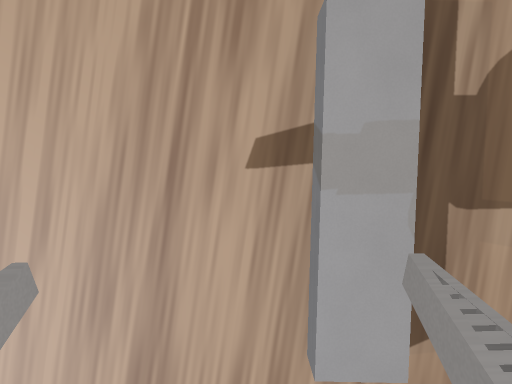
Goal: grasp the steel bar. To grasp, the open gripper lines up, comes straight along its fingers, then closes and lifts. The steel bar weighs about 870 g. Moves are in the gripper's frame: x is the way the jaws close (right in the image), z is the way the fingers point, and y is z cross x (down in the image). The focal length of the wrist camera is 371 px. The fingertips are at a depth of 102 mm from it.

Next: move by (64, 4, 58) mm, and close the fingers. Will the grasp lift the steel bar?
Yes
